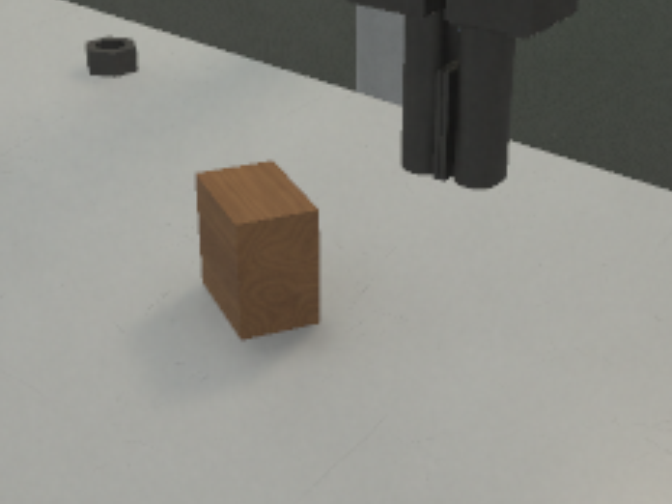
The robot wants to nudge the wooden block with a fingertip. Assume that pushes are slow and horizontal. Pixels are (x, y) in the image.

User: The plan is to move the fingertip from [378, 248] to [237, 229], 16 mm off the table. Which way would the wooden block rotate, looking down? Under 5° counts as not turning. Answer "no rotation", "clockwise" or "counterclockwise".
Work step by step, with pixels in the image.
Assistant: In the image, it goes mostly left.
The center of mass is at [257, 247]. Projected to the push's height, it's at [258, 264].
The push's line passes above the center of mass.
Pushing left, above the center of mass, turns it counterclockwise.
Answer: counterclockwise
